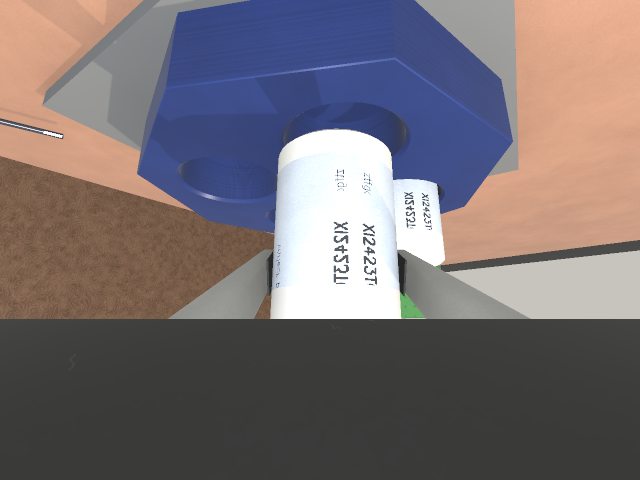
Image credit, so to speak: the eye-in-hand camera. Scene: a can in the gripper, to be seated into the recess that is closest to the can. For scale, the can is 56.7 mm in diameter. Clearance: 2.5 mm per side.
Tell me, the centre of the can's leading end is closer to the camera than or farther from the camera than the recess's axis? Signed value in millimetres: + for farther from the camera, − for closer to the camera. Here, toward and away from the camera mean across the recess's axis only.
1.7
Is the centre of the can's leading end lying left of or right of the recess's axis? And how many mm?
left, 4.9 mm
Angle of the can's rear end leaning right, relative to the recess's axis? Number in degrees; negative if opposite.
-0.5
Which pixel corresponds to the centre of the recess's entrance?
(344, 146)
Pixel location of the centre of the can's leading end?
(334, 160)
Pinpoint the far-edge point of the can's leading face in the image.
(335, 183)
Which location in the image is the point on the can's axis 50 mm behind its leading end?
(334, 255)
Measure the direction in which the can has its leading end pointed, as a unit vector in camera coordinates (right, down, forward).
[0.01, -0.96, 0.28]
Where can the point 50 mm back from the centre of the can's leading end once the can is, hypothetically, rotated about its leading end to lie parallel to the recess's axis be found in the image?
(335, 256)
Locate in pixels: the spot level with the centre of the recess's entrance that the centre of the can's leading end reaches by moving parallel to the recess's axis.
(334, 148)
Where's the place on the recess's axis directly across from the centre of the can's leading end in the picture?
(344, 158)
